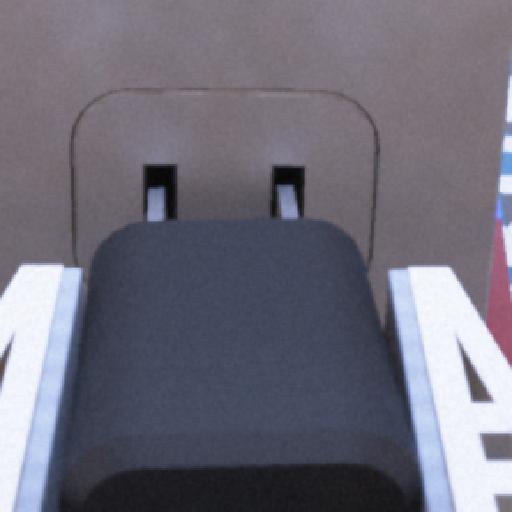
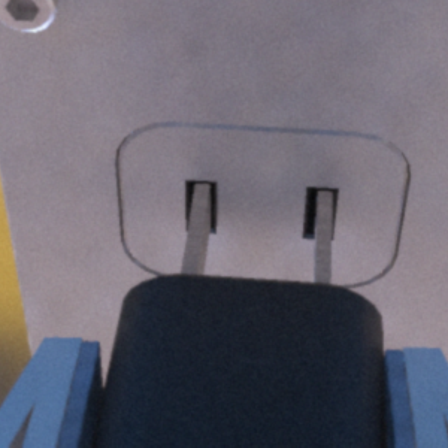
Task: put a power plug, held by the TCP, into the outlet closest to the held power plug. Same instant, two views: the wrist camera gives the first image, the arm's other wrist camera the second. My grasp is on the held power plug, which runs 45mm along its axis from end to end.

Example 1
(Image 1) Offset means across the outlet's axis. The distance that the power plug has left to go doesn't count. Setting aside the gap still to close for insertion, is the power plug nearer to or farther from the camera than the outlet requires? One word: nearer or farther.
farther
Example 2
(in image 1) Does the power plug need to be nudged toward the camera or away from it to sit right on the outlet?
Toward it
